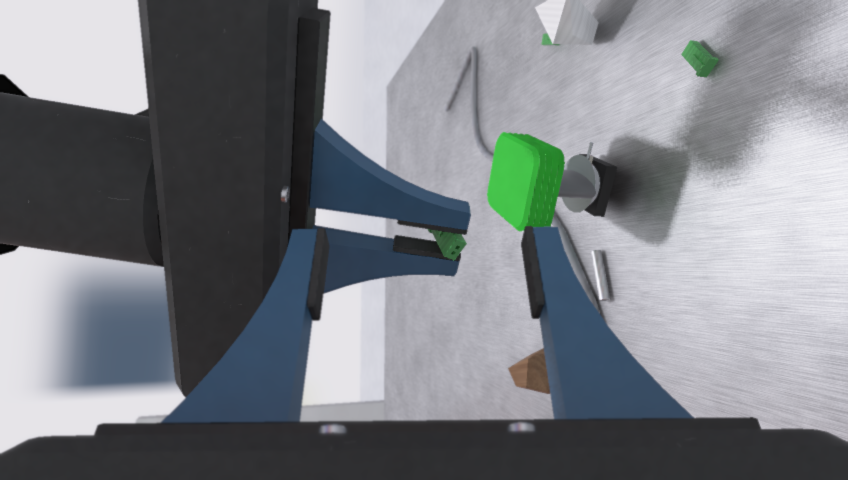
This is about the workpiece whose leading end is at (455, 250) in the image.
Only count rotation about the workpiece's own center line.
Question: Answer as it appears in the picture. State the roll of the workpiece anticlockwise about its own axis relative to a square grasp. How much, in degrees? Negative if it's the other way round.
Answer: -24

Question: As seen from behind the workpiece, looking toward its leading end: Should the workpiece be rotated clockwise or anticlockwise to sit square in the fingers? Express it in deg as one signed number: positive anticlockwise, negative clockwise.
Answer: -24
